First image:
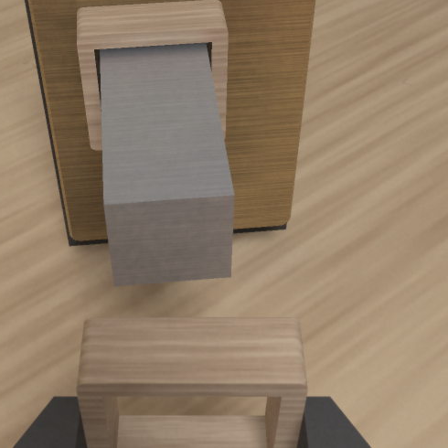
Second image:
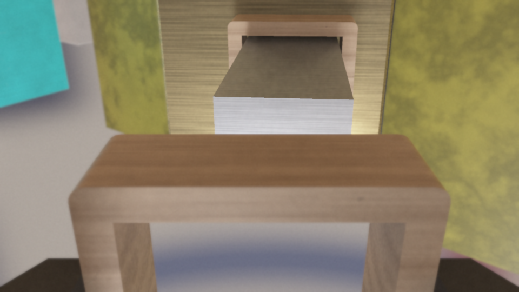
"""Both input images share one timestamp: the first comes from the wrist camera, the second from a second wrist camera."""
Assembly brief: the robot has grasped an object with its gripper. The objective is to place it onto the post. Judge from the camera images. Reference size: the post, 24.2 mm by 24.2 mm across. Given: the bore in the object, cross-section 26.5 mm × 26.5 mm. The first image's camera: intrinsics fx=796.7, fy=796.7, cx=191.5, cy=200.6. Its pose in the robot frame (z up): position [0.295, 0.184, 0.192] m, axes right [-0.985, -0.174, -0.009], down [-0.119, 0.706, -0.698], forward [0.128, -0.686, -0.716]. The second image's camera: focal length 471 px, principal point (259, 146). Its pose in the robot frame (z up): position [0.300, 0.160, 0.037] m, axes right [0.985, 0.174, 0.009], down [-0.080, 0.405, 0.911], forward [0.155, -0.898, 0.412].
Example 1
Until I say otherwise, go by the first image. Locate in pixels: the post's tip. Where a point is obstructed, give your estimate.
(171, 243)
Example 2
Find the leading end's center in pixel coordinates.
(191, 375)
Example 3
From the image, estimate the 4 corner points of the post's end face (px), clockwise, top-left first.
(103, 204), (234, 195), (231, 277), (114, 286)
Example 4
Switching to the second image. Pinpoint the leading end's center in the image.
(259, 257)
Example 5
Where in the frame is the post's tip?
(281, 161)
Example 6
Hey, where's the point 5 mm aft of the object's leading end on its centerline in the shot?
(259, 285)
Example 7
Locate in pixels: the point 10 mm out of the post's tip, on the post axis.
(278, 188)
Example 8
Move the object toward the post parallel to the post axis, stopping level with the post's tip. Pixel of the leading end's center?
(274, 156)
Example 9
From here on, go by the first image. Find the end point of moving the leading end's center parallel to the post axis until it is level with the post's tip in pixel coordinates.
(177, 245)
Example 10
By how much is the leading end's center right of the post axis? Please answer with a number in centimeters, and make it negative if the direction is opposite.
0.12
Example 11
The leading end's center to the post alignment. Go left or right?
Left
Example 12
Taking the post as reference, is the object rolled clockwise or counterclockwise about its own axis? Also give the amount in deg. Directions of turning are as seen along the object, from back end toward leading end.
Clockwise, 1 degree
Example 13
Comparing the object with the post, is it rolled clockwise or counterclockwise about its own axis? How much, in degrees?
Clockwise, 1 degree
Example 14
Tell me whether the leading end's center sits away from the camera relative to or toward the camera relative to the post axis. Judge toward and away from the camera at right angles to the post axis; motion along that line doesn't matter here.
Away
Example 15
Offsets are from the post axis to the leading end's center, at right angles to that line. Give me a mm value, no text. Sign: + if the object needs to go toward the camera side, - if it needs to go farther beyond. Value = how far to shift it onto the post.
1.0
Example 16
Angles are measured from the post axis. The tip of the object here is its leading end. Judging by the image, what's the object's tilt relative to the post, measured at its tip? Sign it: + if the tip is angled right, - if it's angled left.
5°
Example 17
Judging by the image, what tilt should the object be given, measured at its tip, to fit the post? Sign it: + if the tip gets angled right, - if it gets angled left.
-5°
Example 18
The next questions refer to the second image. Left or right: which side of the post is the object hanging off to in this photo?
left
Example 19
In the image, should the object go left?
No
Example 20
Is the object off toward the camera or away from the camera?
toward the camera
